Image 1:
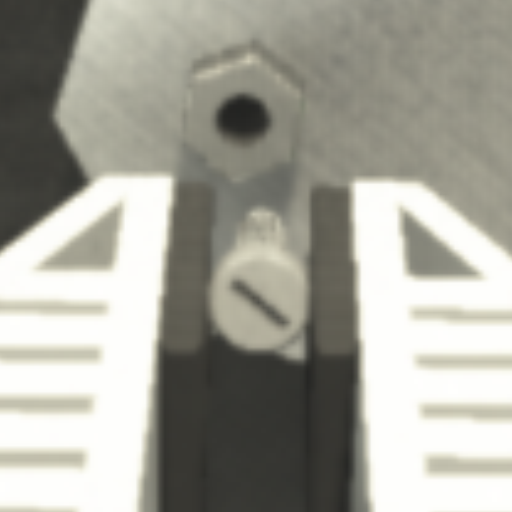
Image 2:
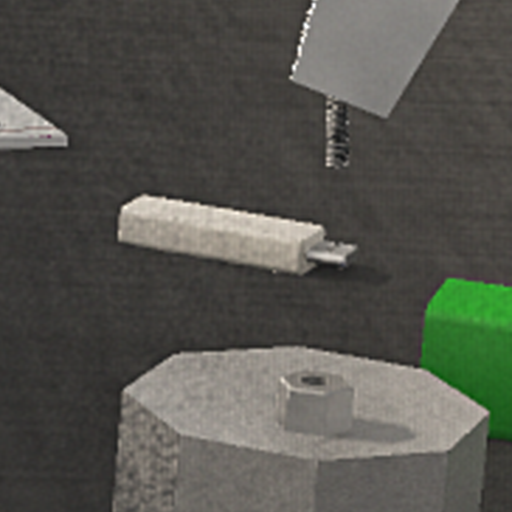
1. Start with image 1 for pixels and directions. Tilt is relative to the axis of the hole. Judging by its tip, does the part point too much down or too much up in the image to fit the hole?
down

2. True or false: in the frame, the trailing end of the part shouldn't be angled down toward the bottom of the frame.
False

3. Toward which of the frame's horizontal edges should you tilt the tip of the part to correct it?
Toward the top edge

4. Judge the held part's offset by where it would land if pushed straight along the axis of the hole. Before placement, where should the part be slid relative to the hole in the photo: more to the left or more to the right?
It should be slid more to the left.
